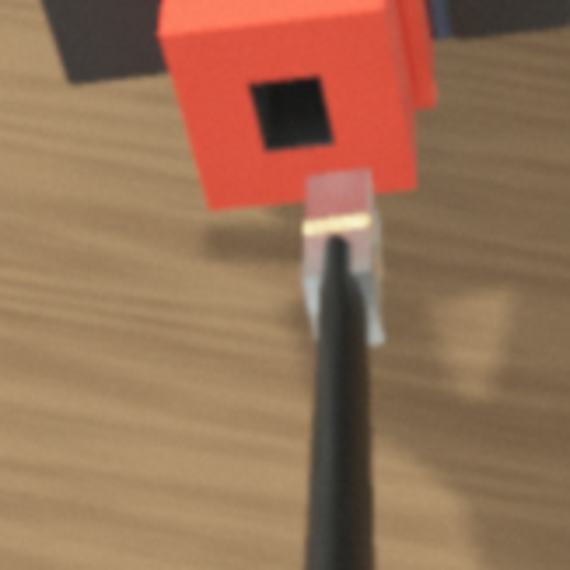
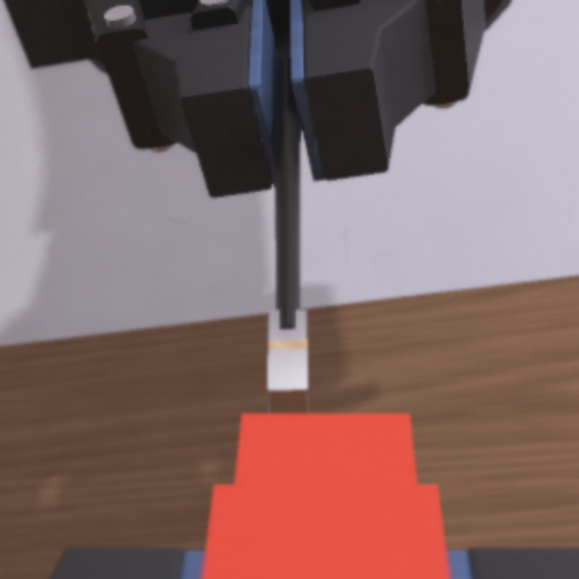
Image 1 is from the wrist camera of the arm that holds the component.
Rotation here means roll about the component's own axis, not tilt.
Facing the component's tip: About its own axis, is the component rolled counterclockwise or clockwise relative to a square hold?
Clockwise
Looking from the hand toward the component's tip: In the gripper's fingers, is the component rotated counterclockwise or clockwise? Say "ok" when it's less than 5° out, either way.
Counterclockwise
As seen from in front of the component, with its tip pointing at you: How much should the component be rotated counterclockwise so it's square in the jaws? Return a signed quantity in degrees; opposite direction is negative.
10
